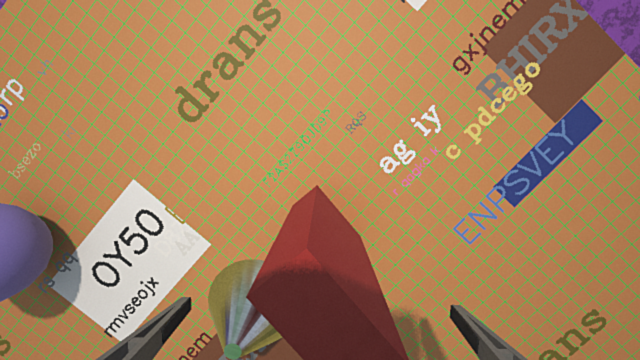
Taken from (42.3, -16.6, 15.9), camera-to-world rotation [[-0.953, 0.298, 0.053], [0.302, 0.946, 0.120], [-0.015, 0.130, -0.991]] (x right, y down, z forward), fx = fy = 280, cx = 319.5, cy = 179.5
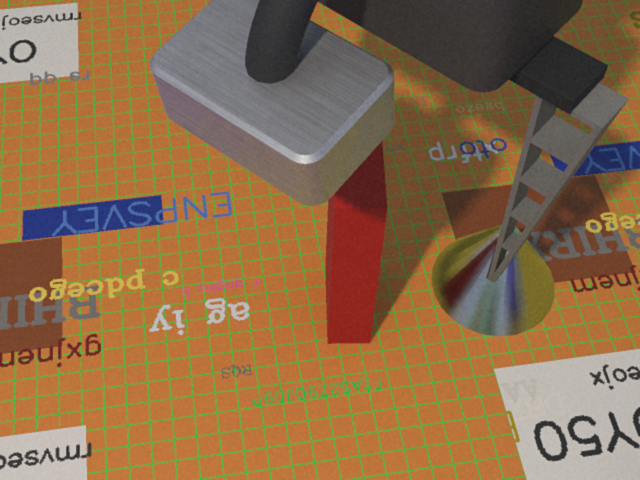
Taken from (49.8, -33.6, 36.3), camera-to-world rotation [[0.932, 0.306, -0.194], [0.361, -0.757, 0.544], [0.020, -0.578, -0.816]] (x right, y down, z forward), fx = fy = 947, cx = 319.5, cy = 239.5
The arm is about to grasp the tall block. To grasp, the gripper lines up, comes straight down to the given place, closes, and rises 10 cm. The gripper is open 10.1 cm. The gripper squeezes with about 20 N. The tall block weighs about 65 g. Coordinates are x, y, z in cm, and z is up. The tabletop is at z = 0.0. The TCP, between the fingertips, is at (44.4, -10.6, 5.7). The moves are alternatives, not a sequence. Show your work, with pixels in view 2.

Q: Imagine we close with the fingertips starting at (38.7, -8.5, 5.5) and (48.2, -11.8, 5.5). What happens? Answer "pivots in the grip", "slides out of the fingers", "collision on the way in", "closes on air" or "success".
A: Open fingertips: (277, 133) and (469, 259)
Their height above the table: 5.5 cm
Way in: clear.
The fingers overlap it by 4.3 cm from their tips.
They meet a corner or a slope.
That's too steep for friction to hold.
Answer: slides out of the fingers

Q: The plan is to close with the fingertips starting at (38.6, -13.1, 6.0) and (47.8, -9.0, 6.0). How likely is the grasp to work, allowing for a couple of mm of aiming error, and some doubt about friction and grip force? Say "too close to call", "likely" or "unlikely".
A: Open fingertips: (230, 203) and (479, 197)
Their height above the table: 6.0 cm
Way in: clear.
The fingers overlap it by 3.7 cm from their tips.
Width at the pads: 1.8 cm
Once gripped, the pads press on it head-on.
Weight: about 65 g
Center of mass: (352, 242), 1.3 cm horizontally from the middle of where it's gripped
The pads can hold that.
Answer: likely

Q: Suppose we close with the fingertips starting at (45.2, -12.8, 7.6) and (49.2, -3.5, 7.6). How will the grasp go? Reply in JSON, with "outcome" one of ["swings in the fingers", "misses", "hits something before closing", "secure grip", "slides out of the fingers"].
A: Open fingertips: (392, 224) and (553, 88)
Their height above the table: 7.6 cm
Way in: a finger hits the tall block at (385, 190).
Answer: {"outcome": "hits something before closing"}

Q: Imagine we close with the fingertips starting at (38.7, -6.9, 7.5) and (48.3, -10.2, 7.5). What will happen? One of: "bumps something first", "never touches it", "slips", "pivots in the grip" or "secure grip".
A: Open fingertips: (291, 76) and (488, 199)
Their height above the table: 7.5 cm
Way in: clear.
Between the pads: nothing. They close 1.1 cm to the side of it.
Answer: never touches it

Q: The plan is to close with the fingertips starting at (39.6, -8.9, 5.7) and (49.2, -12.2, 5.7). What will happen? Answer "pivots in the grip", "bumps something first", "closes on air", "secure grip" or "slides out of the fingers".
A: Open fingertips: (293, 144) and (489, 273)
Their height above the table: 5.7 cm
Way in: clear.
The fingers overlap it by 4.1 cm from their tips.
They meet a corner or a slope.
That's too steep for friction to hold.
Answer: slides out of the fingers
